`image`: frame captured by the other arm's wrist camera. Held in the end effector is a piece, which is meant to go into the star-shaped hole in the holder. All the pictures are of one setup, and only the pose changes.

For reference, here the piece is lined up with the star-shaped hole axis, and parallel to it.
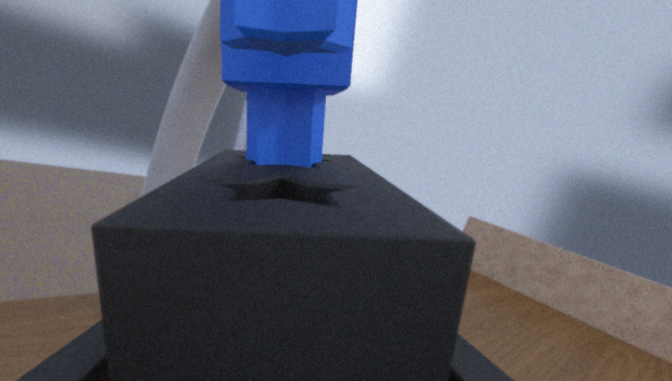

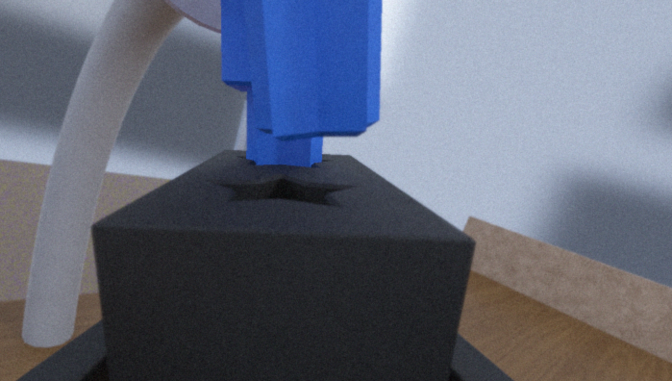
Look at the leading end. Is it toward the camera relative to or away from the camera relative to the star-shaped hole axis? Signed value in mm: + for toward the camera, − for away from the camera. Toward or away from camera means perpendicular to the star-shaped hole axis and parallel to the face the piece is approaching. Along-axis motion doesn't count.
-0.3
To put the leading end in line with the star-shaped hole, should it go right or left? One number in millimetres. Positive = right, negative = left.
-6.6
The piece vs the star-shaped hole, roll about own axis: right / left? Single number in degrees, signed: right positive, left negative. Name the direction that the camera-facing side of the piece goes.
-2.4
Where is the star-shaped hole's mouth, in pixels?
[280, 187]

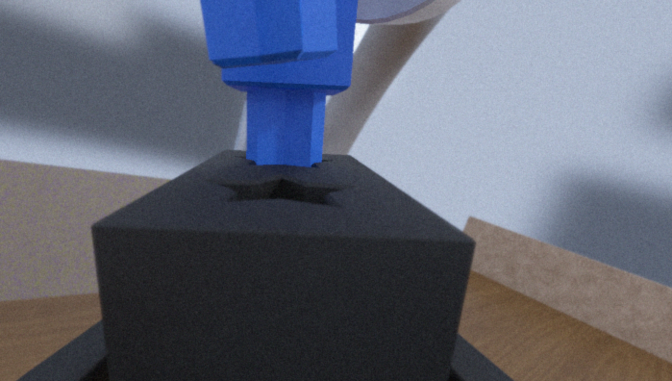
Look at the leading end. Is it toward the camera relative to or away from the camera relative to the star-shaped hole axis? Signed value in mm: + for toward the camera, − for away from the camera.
-1.7
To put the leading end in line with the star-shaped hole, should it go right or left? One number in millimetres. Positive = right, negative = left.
2.8
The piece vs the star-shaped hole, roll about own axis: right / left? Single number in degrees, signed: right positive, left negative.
-9.2
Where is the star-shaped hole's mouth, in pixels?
[280, 187]

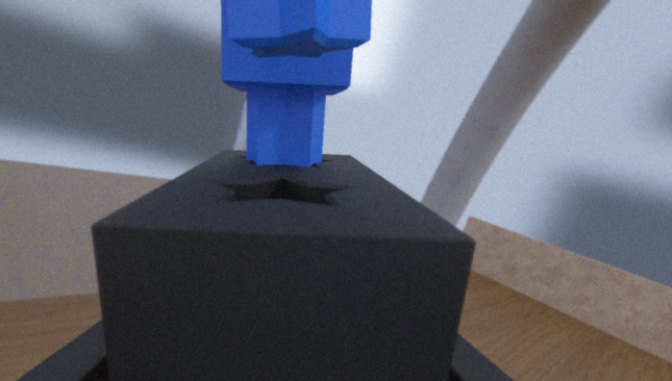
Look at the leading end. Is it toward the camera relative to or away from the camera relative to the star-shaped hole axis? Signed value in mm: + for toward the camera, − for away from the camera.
-0.7
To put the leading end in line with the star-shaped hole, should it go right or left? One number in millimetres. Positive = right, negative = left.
-2.1
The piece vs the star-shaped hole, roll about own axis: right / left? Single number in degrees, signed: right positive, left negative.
-24.9
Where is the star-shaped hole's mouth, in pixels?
[280, 187]

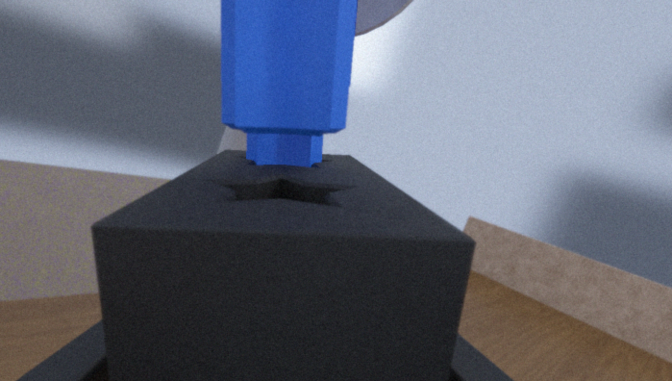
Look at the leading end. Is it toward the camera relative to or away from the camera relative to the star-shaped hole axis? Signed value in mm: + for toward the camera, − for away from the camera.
0.3
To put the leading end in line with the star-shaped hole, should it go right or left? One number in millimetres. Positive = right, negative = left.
-0.1
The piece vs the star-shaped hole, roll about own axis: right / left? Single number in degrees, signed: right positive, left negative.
0.0
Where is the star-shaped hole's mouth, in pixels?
[280, 187]

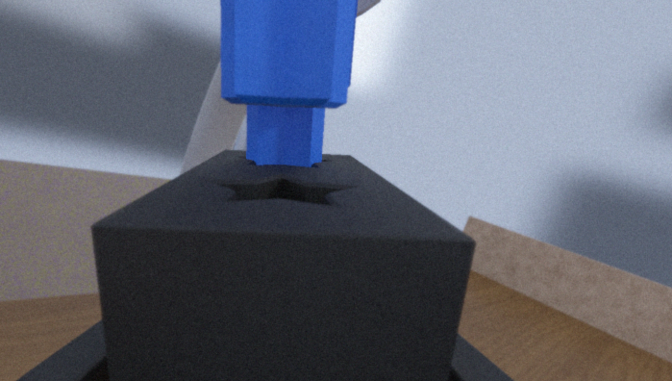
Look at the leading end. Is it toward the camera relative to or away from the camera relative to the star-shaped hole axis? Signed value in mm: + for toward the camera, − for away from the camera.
0.0
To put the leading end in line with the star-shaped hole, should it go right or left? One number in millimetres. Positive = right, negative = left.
0.0
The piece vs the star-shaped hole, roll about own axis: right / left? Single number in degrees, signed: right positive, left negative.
0.0
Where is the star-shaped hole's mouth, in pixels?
[280, 187]

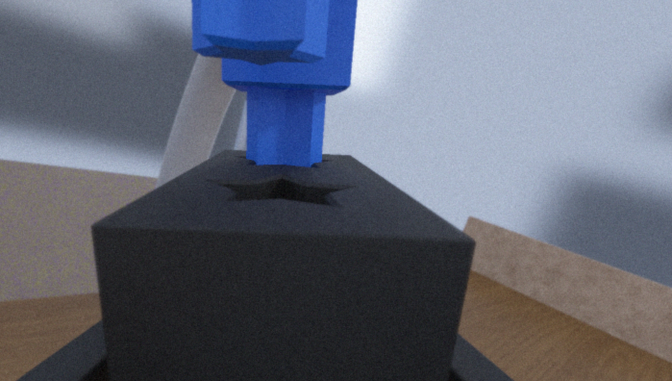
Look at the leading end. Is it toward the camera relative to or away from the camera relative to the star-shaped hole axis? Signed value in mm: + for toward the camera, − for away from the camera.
1.0
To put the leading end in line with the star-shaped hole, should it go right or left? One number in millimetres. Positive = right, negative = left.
4.9
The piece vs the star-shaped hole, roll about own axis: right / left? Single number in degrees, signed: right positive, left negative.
0.9
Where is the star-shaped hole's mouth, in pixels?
[280, 187]

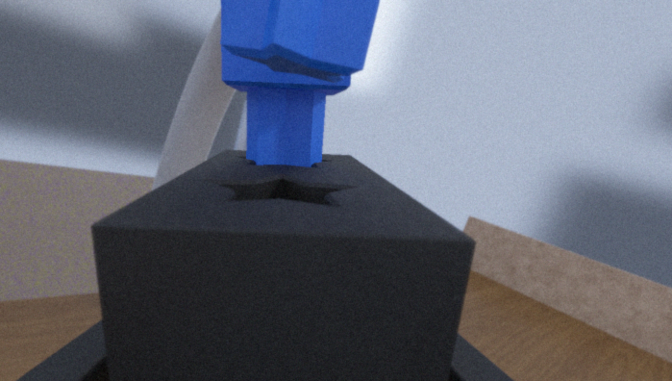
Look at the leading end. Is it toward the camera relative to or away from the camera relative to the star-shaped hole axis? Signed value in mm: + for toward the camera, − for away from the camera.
2.7
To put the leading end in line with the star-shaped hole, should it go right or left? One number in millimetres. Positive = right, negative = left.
-1.5
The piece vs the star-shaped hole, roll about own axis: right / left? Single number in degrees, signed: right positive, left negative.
21.4
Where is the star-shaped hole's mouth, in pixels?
[280, 187]
